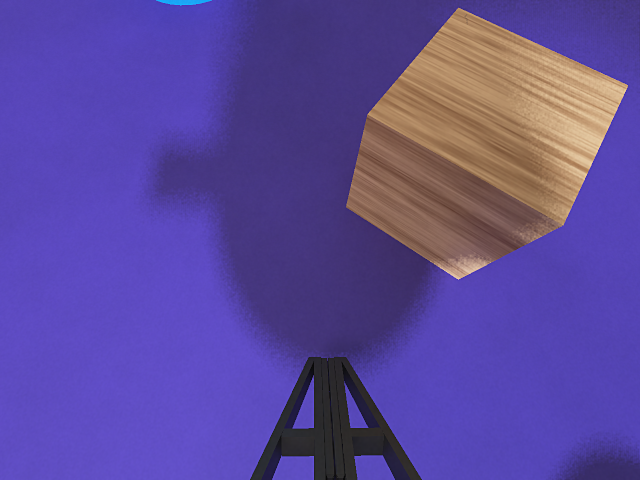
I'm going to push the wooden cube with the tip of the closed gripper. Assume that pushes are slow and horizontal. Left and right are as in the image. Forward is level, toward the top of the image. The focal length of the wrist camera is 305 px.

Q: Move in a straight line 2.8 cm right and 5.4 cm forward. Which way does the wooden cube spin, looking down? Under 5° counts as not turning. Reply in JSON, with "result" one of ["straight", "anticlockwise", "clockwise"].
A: {"result": "clockwise"}
